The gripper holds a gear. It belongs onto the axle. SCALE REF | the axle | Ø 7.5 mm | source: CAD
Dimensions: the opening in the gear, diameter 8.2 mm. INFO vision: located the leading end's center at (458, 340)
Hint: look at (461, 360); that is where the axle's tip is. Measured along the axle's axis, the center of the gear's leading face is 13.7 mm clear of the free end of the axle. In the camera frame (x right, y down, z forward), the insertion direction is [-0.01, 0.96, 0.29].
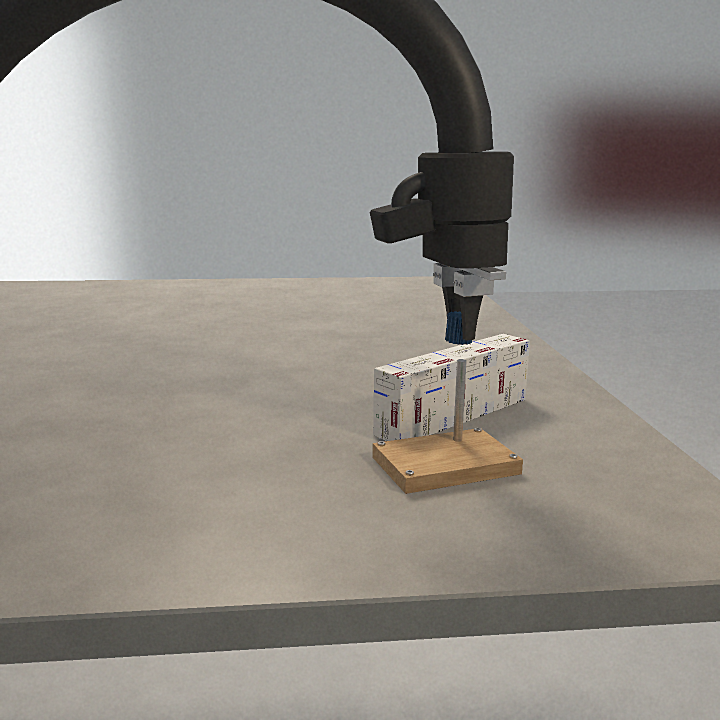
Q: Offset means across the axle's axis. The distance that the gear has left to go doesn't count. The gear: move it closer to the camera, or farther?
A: Closer

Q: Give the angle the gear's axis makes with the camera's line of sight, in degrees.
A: 74

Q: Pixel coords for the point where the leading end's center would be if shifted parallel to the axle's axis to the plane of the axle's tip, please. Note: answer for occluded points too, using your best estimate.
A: (457, 357)

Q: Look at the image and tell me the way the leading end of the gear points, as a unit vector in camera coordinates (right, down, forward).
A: [-0.07, 0.95, 0.31]

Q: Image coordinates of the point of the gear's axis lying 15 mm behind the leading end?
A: (460, 323)

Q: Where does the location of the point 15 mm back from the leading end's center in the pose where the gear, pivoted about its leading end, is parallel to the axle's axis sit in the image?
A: (459, 322)

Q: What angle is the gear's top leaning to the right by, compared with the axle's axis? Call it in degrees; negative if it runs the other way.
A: 4

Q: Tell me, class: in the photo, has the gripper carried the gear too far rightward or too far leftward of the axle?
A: It has carried it too far leftward.

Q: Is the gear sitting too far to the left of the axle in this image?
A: Yes

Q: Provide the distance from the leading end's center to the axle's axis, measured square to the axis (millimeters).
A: 9.1
